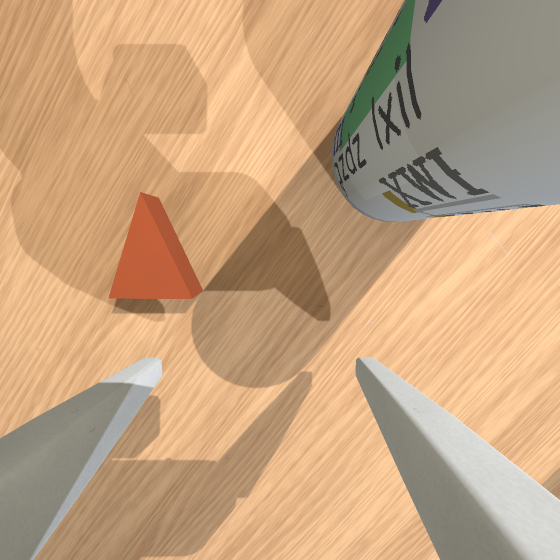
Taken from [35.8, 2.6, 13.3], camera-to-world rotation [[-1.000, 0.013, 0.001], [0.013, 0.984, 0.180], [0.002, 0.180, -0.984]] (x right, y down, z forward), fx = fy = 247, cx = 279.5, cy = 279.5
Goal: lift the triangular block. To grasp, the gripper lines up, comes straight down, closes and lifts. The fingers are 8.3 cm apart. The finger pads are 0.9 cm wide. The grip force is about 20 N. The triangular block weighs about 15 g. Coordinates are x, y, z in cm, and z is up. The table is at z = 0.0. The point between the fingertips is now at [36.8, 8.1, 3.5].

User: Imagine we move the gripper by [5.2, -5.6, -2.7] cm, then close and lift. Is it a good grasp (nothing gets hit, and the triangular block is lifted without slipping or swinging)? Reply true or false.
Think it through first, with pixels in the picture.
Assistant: Open fingertips: [71, 234] and [238, 234]
Their height above the table: 0.8 cm
Way in: clear.
The fingers overlap it by 0.9 cm from their tips.
Width at the pads: 1.9 cm
Once gripped, the pads press on it about 25° from head-on.
Weight: about 15 g
Center of mass: [156, 262], 1.4 cm horizontally from the middle of where it's gripped
The pads can hold that.
Answer: true

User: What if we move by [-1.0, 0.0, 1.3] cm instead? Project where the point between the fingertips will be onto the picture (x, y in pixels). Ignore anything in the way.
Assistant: [283, 383]

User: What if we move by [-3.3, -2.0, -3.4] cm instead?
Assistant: [322, 299]

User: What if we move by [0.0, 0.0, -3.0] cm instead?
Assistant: [263, 337]

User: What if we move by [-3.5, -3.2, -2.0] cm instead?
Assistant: [333, 283]

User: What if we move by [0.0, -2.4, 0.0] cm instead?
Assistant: [257, 313]

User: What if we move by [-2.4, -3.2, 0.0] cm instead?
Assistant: [315, 292]

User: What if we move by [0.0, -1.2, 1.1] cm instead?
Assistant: [255, 351]

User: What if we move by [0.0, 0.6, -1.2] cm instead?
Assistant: [261, 364]
